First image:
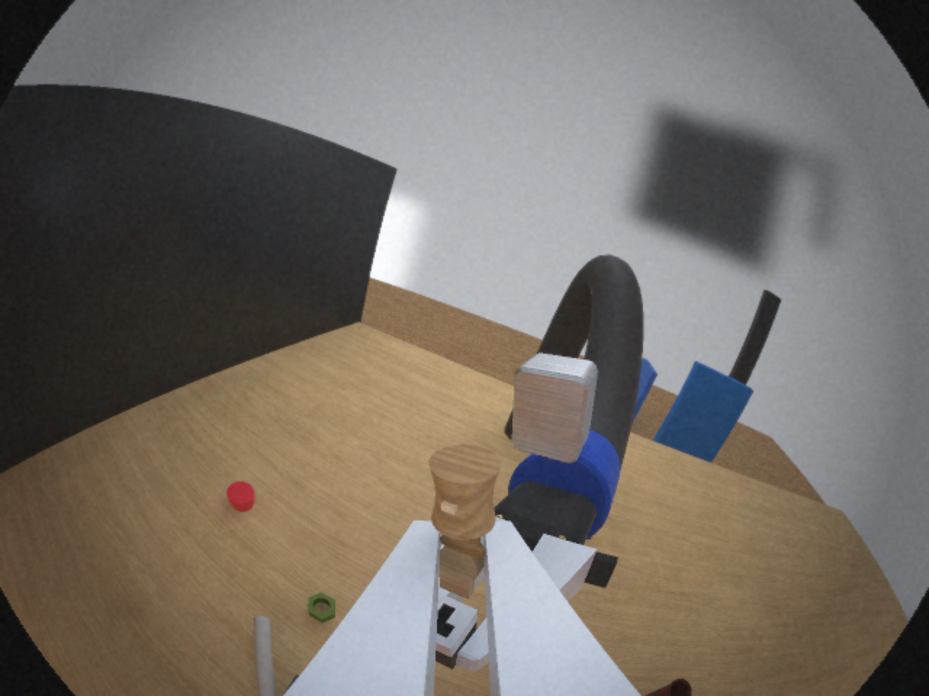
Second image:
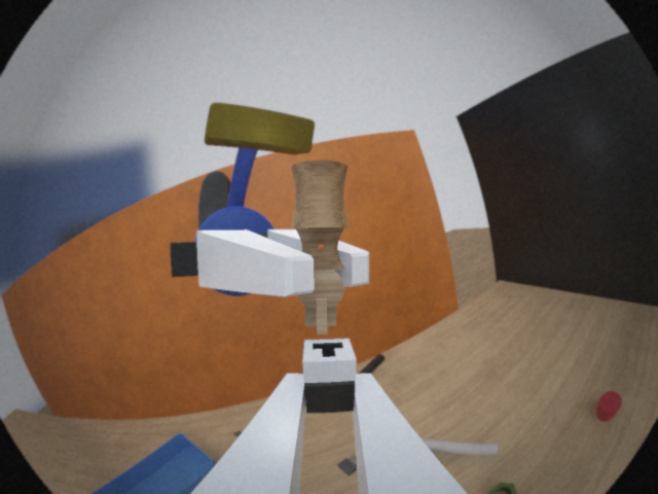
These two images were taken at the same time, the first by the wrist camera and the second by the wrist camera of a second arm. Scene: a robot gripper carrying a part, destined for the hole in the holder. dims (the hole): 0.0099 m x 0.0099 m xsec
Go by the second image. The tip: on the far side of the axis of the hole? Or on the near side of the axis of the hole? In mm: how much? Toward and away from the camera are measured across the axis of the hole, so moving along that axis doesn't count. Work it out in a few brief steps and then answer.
The second image: tip at (321, 328), hole at (328, 349)
The first image: tip at (461, 583), hole at (440, 617)
Let g be the gap along the axis, d the offset away from the second image's camera, and s the offset to the right in the second image
s ≈ -2.0 mm
In the second image it looks 6.4 mm out along the axis: 0.89 g + 0.46 d + 0.01 s = 6.4
In the first image it looks 10.3 mm out along the axis: 0.45 g - 0.69 d + 0.56 s = 10.3
Solving: g = 11.8 mm, d = -8.9 mm
Answer: 8.9 mm to the near side
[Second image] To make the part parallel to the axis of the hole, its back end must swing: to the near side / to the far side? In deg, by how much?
3° to the far side
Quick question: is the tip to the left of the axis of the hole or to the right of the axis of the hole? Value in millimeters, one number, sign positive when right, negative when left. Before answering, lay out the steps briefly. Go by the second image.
Tip at (321, 328), hole at (328, 349)
Gap along the axis ≈ 11.8 mm
Pushed straight in, it lands at (322, 362)
Its miss has a component of 6.2 px left
Scale that way ≈ 3.05 px/mm
Offset = 6.2 / 3.05 = 2.0 mm
Answer: -2.0
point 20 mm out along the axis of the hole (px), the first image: (437, 587)
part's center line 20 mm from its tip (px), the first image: (462, 541)
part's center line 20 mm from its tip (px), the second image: (320, 261)
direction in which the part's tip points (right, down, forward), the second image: [0.01, 1.00, 0.07]
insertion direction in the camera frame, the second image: [0.01, 1.00, 0.03]
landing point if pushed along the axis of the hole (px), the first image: (461, 601)
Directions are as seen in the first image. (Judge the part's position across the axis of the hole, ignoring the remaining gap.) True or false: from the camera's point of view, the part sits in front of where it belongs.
False
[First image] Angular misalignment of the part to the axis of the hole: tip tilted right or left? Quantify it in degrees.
1° left
